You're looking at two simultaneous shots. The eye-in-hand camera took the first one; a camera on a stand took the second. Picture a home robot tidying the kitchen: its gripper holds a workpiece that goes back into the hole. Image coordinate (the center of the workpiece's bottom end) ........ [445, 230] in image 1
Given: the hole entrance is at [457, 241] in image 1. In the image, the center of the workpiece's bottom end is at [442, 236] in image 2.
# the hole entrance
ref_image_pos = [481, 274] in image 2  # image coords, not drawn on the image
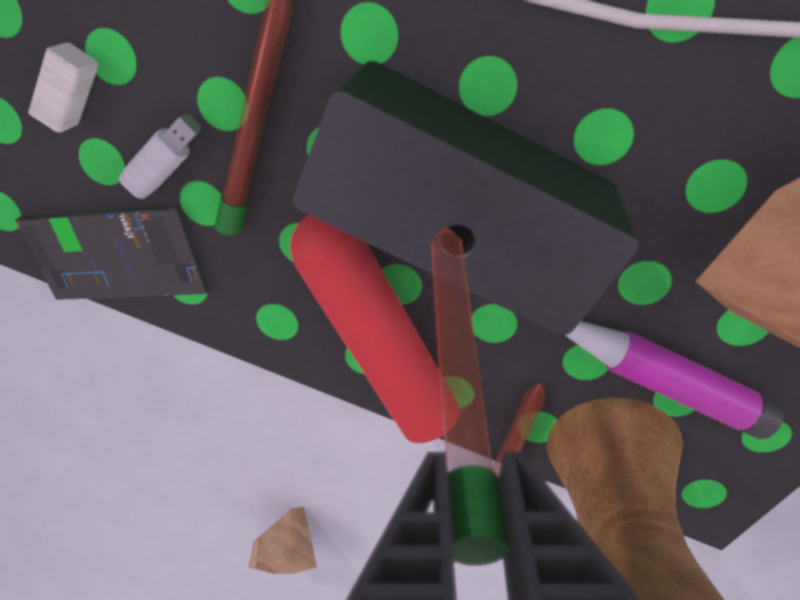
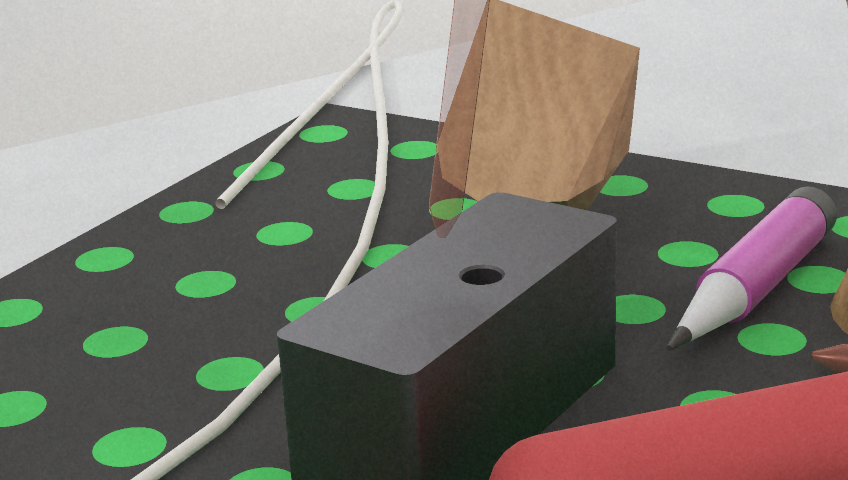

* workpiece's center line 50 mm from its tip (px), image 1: [457, 351]
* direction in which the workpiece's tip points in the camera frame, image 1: [0.00, -0.65, 0.76]
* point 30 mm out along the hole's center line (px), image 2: [478, 167]
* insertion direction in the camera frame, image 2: [0.05, 0.91, 0.42]
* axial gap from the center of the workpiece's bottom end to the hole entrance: 11.9 mm
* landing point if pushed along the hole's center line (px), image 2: [443, 278]
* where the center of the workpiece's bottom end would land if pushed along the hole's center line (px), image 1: [448, 213]
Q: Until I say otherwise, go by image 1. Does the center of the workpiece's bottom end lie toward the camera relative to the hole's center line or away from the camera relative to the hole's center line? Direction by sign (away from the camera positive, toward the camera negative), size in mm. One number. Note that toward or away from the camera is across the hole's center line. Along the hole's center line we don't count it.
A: -8.9
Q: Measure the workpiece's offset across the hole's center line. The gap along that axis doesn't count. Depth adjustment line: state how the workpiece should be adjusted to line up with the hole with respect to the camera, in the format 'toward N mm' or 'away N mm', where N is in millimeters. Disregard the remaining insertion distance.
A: away 8.9 mm
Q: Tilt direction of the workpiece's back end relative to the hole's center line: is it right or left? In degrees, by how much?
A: right, 10 degrees
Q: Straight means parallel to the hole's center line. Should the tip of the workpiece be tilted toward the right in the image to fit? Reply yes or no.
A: yes
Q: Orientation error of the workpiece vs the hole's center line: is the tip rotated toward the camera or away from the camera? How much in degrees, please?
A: toward, 7 degrees
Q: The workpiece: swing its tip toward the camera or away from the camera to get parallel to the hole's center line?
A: away
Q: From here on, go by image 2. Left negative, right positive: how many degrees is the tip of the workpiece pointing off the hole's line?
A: -9°
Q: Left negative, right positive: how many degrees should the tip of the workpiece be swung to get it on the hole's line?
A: 9°
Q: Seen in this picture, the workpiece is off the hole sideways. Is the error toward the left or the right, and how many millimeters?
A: Toward the left, 9.8 mm
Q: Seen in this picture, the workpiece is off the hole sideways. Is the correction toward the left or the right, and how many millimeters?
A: Toward the right, 9.8 mm
